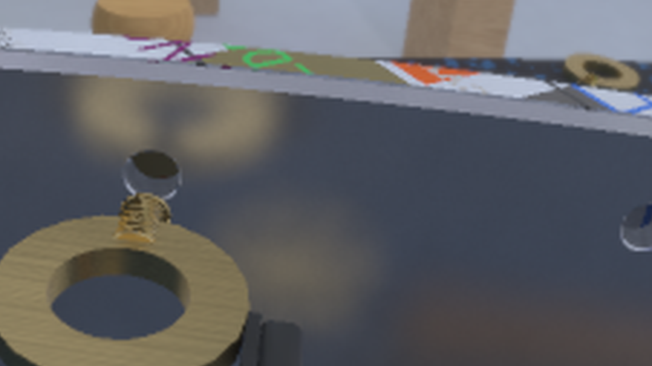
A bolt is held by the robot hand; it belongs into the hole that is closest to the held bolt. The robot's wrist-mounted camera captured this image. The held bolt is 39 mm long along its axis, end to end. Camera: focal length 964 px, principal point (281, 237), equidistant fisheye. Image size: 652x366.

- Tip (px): (146, 213)
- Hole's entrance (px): (152, 176)
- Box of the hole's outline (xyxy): [124, 152, 179, 199]
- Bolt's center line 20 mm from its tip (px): (120, 297)
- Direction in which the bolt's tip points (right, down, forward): [0.06, -0.58, 0.82]
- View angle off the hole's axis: 32.8 degrees
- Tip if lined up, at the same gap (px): (146, 195)
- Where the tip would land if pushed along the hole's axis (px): (151, 194)
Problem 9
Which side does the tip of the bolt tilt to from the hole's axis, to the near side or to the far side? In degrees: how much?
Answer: 0.5 degrees to the near side
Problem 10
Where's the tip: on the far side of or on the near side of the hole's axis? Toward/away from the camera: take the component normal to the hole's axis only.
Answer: Far side
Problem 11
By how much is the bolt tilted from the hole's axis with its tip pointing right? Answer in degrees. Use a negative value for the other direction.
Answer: 0.5
